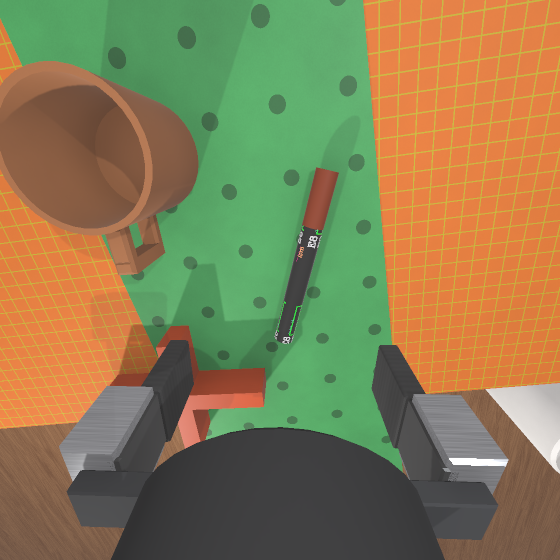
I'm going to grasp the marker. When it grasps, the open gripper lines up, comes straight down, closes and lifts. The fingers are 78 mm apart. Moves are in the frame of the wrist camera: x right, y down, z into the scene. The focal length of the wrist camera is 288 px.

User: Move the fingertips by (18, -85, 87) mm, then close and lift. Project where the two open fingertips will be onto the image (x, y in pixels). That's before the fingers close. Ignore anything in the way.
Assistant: (252, 212) and (359, 214)

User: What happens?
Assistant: It's held firmly, and lifts cleanly.

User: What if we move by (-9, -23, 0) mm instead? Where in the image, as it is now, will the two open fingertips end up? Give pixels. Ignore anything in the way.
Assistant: (170, 308) and (352, 312)

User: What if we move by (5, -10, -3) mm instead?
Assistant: (202, 341) and (390, 345)

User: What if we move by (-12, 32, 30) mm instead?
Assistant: (186, 407) and (333, 411)

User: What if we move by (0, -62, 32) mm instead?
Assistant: (209, 231) and (355, 233)
